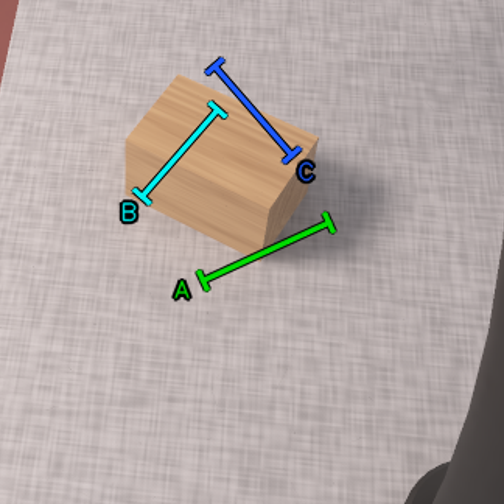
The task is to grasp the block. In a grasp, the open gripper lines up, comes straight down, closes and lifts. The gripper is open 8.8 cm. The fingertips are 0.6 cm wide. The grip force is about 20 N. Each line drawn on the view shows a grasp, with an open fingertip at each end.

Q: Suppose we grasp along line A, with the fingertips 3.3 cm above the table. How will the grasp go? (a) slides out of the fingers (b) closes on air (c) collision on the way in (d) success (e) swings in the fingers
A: b
